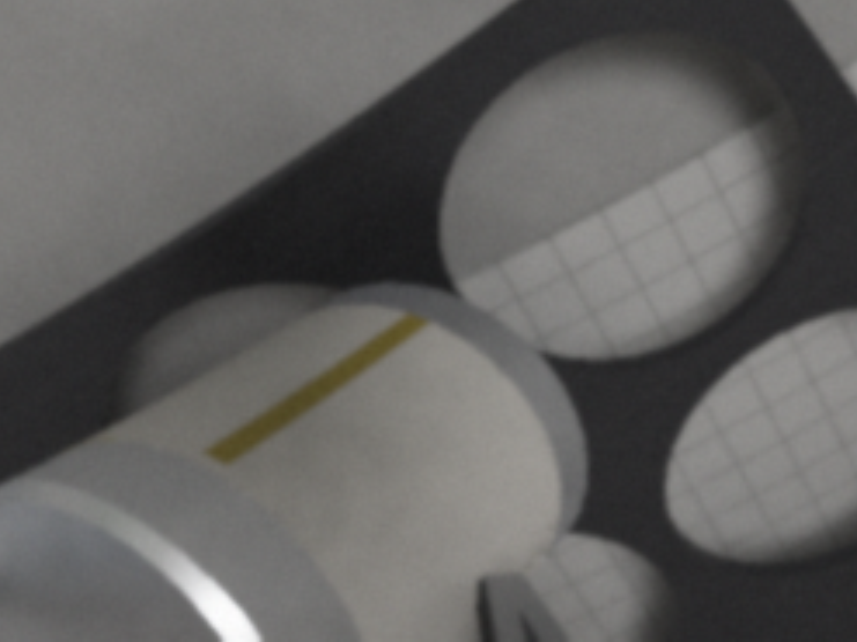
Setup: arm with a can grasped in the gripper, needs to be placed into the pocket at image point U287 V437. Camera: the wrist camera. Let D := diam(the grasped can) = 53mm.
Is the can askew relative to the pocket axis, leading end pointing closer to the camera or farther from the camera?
farther
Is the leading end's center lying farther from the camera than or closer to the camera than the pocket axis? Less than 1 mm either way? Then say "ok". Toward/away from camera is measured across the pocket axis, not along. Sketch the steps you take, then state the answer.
Leading end at (431, 431), pocket at (287, 437)
Gap along the axis ≈ 21.1 mm
Pushed straight in, it lands at (421, 362)
Its miss has a component of 66.4 px closer to the camera
Scale that way ≈ 4.69 px/mm
Offset = 66.4 / 4.69 = 14.2 mm
So: closer
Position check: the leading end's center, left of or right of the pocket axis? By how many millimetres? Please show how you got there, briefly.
Leading end at (431, 431), pocket at (287, 437)
Gap along the axis ≈ 21.1 mm
Pushed straight in, it lands at (421, 362)
Its miss has a component of 137.8 px right
Scale that way ≈ 5.99 px/mm
Offset = 137.8 / 5.99 = 23.0 mm
So: right, 23.0 mm
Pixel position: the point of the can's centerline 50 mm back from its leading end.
(226, 594)
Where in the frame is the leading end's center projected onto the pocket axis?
(285, 508)
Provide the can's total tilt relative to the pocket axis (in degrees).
35 degrees
